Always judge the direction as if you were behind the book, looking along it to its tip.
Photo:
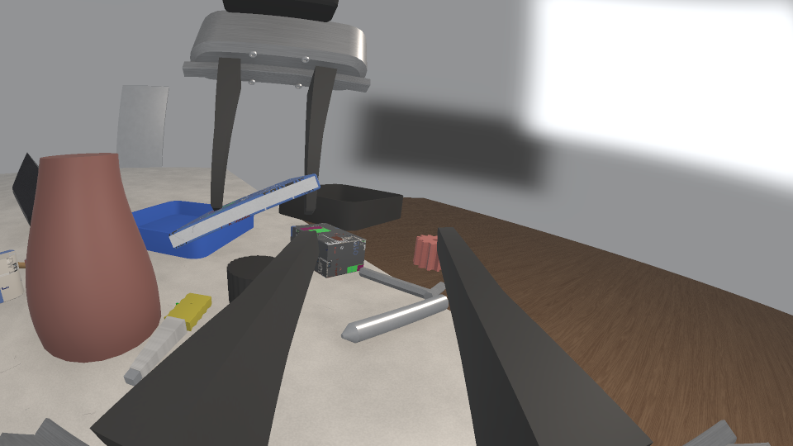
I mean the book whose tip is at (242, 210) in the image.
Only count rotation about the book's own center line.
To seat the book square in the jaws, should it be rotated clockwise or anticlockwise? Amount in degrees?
Anticlockwise, 24 deg

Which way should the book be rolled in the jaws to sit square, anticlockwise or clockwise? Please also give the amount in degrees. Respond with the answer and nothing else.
Anticlockwise, 24 deg
